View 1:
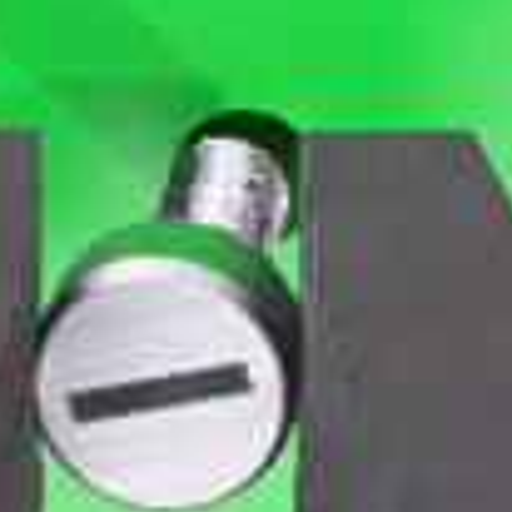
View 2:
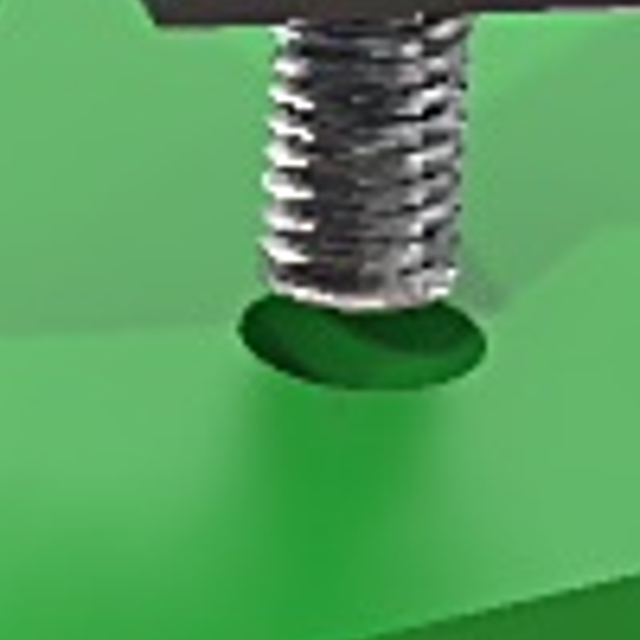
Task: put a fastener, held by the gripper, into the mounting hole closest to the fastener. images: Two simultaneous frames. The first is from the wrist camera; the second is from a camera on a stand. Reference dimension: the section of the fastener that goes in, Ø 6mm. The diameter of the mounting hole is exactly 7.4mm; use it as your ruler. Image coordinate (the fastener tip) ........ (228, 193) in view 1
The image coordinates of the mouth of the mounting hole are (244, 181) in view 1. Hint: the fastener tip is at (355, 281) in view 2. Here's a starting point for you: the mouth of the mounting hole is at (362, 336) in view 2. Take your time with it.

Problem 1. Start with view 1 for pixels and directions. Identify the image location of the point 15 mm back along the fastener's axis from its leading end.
(186, 313)
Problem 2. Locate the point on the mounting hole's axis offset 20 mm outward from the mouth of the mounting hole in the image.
(237, 346)
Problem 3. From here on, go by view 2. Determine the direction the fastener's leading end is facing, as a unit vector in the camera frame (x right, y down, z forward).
[-0.01, 0.93, 0.36]
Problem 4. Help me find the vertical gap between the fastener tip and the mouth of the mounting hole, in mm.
1 mm
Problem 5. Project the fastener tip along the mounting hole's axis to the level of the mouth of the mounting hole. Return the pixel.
(351, 324)
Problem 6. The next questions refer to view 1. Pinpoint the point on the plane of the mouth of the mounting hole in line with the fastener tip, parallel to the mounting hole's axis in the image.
(229, 182)
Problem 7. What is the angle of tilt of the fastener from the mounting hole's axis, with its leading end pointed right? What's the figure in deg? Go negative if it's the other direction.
6
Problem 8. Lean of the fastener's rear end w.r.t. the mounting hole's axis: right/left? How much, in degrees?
left, 6 deg
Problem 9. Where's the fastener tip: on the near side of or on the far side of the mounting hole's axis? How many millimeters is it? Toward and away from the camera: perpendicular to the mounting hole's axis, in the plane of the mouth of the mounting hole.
0 mm
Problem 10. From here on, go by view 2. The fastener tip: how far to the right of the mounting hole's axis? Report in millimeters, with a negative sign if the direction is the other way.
0
